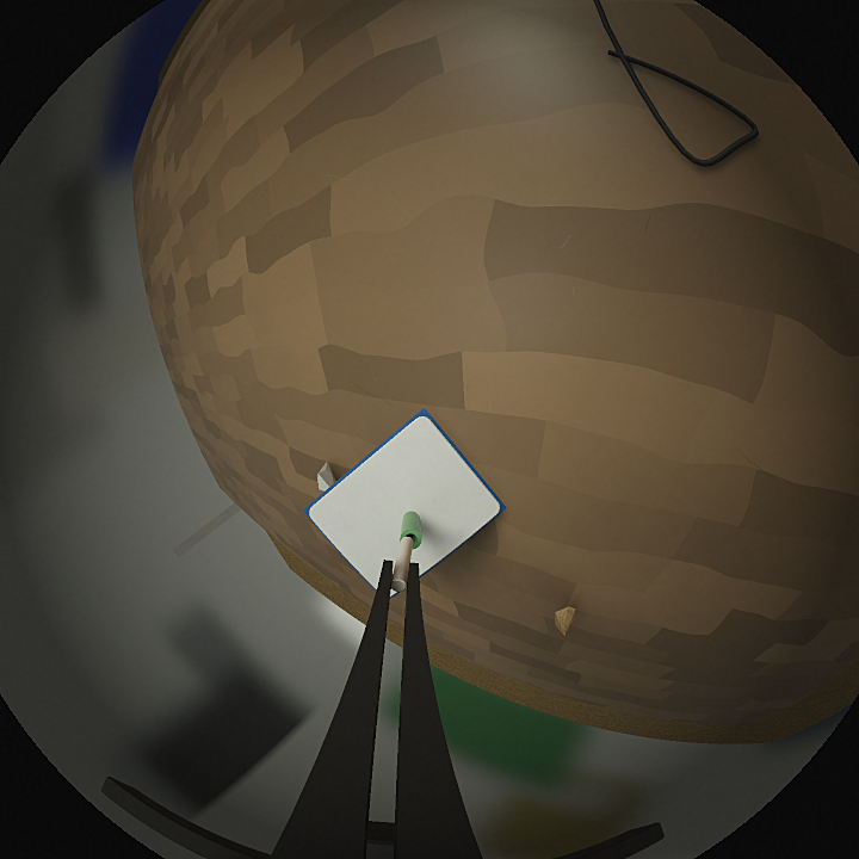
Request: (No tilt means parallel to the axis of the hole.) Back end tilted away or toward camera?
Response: away
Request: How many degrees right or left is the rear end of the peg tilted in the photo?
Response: 3° left.
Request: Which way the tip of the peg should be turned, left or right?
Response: It should be turned to the left.
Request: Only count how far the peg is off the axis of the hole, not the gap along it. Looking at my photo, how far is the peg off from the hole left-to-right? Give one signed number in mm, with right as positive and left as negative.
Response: -1.8 mm
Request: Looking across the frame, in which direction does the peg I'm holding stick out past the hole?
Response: To the left.
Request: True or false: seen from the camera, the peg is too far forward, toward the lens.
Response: True
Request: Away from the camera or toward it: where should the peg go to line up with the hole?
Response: Away from it
